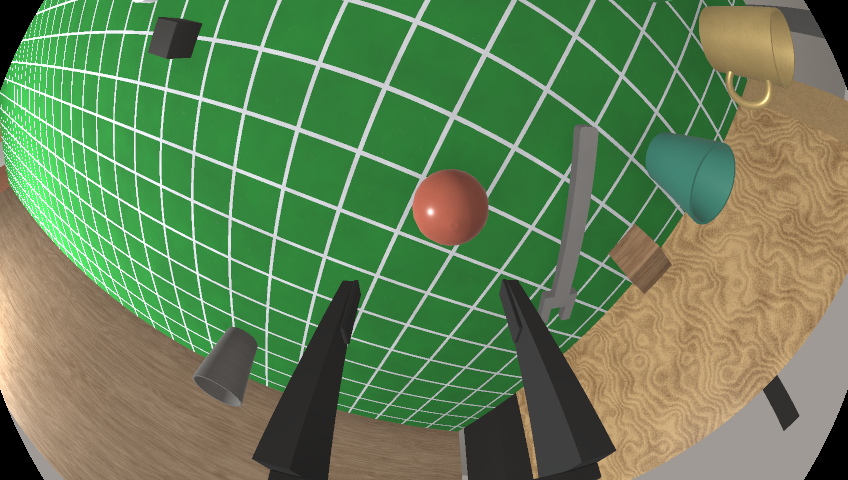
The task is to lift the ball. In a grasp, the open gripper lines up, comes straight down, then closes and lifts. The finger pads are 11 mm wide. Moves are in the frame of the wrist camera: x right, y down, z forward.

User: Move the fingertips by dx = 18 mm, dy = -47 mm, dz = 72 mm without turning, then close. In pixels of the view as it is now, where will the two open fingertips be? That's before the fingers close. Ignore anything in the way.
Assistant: [404, 210] and [497, 210]

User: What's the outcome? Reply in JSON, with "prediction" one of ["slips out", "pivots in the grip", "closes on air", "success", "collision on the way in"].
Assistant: {"prediction": "success"}

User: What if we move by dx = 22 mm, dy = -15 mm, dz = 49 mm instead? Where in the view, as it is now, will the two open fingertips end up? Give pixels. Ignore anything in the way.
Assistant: [407, 253] and [511, 252]

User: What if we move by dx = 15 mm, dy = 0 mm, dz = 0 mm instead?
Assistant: [389, 287] and [527, 285]

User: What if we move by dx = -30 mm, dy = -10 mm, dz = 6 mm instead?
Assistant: [310, 265] and [442, 266]

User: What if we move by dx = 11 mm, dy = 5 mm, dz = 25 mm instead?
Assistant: [386, 288] and [505, 287]
